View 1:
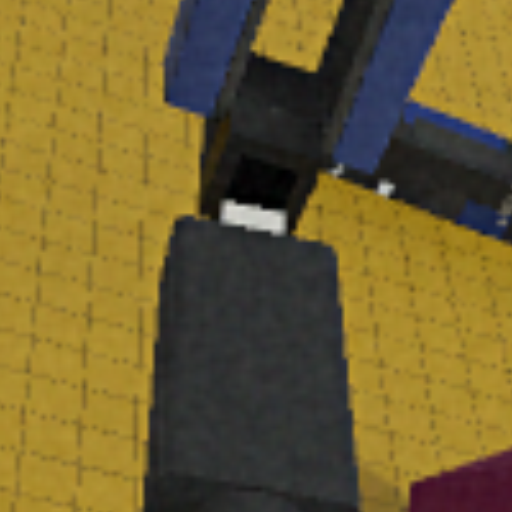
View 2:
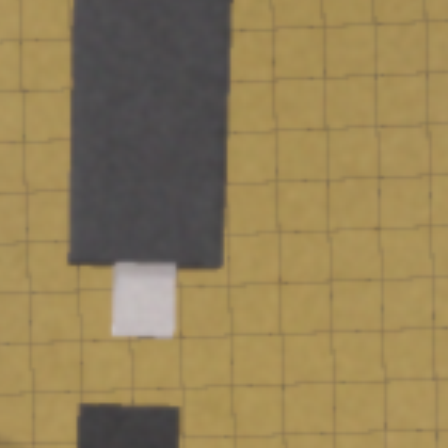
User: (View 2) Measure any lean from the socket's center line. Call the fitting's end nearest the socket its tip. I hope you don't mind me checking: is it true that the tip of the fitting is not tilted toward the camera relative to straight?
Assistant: Yes
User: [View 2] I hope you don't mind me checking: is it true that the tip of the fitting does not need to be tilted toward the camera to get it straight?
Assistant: No
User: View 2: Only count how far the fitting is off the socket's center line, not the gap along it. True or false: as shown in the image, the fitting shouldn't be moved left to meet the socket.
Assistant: False
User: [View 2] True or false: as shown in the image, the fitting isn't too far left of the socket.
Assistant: True
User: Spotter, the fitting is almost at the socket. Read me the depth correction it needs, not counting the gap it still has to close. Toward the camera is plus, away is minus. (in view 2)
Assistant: +1.4 mm
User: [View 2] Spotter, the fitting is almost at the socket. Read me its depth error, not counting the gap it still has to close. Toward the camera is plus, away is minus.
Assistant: -1.4 mm
